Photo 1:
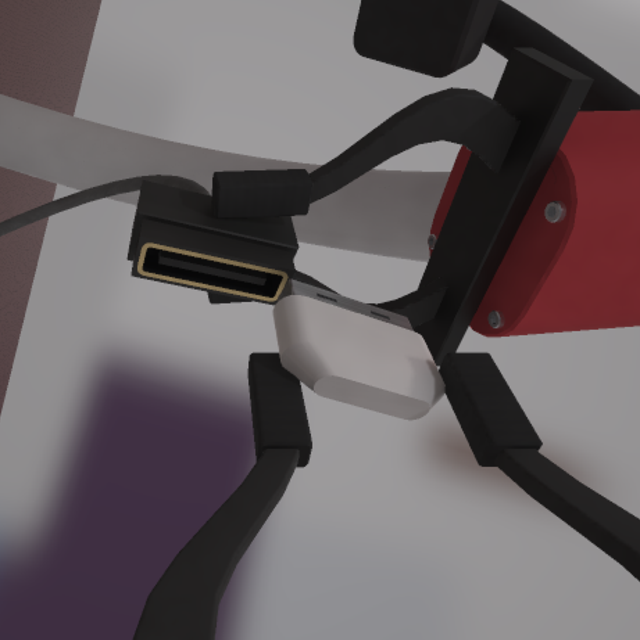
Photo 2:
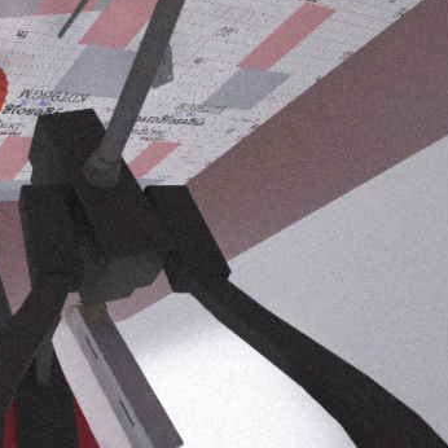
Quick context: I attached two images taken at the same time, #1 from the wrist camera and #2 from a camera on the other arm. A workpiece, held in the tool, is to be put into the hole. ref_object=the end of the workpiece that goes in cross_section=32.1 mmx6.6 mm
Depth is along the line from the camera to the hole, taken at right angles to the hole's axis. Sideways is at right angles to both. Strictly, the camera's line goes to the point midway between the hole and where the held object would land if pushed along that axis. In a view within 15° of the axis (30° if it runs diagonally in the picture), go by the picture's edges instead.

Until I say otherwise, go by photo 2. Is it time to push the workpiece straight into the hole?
No. Turn the workpiece 7 deg counterclockwise, as seen from its rear end. Shift the workpiece 23.8 mm left and 20.9 mm away from the camera. Then slide it straight in.
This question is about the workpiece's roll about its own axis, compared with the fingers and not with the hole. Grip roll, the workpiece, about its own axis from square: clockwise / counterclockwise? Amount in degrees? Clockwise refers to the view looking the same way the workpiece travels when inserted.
Clockwise, 21 deg
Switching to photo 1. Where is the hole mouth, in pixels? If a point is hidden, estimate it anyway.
(213, 273)
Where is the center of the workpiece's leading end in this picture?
(343, 308)
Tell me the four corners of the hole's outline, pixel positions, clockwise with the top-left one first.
(147, 246), (284, 275), (273, 298), (141, 270)
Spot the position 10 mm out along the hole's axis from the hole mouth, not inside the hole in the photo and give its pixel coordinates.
(214, 300)
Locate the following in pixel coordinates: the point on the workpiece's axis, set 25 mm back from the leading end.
(369, 388)
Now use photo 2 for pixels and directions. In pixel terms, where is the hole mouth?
(75, 233)
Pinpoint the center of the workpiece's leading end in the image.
(125, 368)
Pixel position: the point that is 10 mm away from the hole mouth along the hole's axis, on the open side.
(66, 253)
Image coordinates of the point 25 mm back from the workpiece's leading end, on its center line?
(95, 403)
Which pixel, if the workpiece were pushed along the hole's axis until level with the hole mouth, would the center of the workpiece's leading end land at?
(131, 362)
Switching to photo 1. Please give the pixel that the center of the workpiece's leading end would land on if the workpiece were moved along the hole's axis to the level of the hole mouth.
(340, 297)
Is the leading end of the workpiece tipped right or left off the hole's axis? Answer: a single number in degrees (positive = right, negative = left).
0
